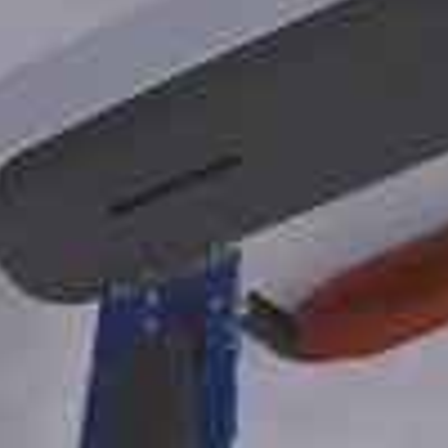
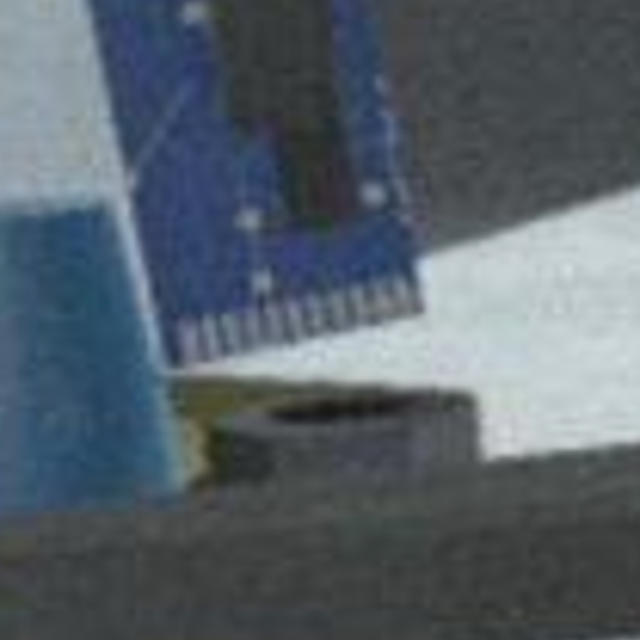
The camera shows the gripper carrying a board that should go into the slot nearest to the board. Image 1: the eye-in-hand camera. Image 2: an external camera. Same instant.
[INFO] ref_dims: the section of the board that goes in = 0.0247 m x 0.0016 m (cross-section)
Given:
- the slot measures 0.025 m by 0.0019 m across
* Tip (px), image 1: (169, 269)
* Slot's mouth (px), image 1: (171, 188)
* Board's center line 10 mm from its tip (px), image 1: (165, 314)
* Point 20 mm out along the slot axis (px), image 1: (171, 260)
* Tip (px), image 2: (295, 341)
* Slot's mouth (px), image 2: (332, 494)
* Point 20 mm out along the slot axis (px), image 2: (313, 280)
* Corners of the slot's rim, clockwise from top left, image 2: (200, 506), (459, 478), (463, 482), (203, 510)
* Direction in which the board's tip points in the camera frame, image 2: [0.17, 0.90, 0.41]
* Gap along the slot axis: 15.3 mm
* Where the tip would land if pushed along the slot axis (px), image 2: (310, 505)
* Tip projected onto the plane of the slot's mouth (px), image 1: (169, 214)

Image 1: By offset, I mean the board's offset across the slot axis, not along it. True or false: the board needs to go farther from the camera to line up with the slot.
False

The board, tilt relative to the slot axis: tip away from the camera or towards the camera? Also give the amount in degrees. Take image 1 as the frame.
Towards, 7°

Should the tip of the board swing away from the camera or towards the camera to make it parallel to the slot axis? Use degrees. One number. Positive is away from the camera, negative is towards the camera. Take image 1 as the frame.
+7

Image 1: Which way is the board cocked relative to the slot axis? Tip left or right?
Right

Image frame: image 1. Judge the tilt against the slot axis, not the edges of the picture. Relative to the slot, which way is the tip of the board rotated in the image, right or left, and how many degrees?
Right, 4 degrees

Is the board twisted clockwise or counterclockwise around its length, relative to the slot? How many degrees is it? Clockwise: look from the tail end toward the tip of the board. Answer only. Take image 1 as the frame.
0°
